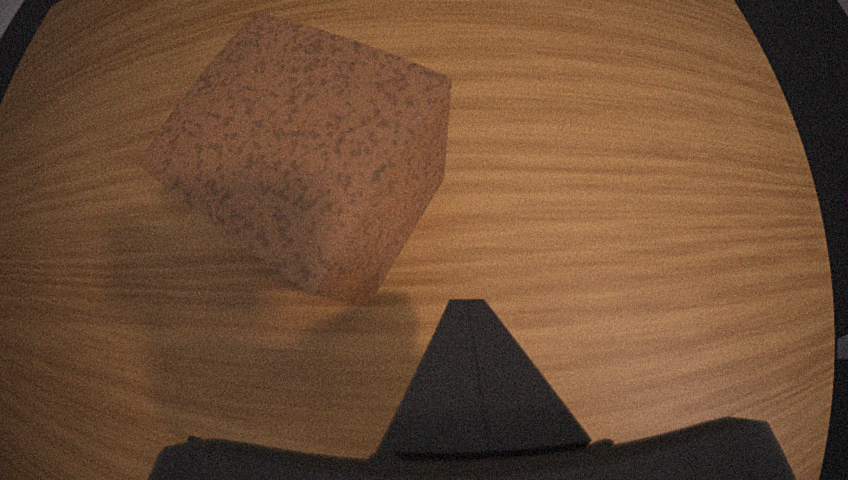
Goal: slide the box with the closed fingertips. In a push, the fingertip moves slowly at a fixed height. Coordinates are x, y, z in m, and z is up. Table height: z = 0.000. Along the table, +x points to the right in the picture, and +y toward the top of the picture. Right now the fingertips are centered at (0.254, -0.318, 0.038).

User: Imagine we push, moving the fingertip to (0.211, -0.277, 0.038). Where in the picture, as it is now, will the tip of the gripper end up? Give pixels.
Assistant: (331, 186)

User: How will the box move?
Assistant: It slides along with almost no turn.
